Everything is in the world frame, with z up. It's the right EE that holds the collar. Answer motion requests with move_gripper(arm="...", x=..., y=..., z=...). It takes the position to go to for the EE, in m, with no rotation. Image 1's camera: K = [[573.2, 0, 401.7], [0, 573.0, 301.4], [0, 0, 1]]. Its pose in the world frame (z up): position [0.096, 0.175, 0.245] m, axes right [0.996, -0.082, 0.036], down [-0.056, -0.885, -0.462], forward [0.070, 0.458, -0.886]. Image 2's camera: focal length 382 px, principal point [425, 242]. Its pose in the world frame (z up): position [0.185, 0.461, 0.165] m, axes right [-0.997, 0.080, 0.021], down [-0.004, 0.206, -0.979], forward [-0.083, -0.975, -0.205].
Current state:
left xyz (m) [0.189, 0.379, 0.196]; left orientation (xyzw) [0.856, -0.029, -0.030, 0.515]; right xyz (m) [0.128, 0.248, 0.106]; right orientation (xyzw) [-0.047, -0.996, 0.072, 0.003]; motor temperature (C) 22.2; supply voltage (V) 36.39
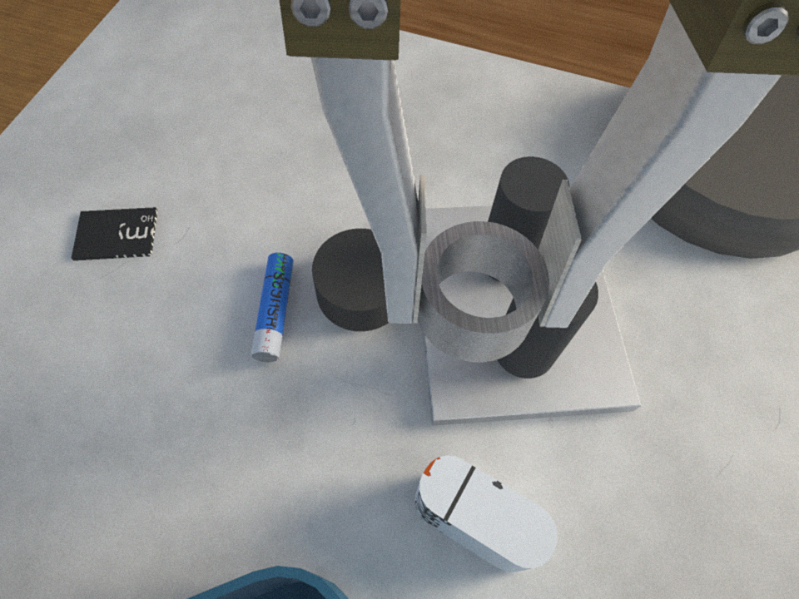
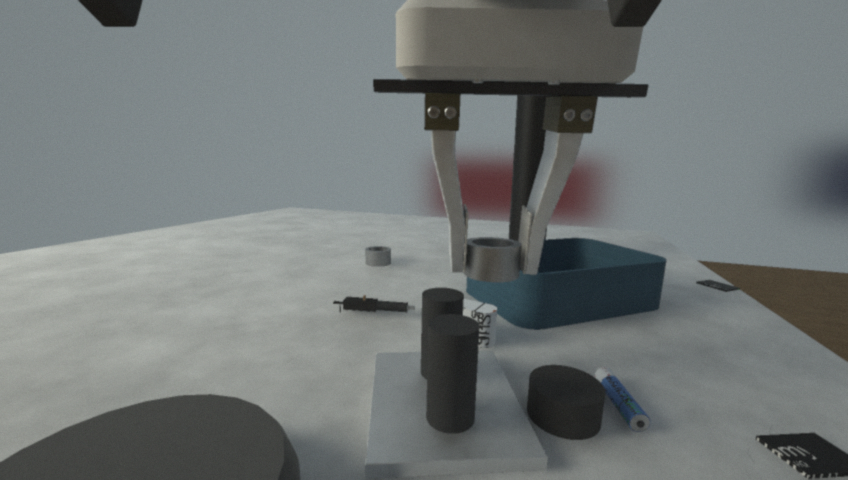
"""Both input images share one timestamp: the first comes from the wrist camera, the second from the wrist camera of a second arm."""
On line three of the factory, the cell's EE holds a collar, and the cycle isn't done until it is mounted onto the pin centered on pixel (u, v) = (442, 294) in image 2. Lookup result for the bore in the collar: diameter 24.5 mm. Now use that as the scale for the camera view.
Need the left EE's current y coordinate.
0.379

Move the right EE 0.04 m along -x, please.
move_gripper(arm="right", x=0.088, y=0.248, z=0.106)
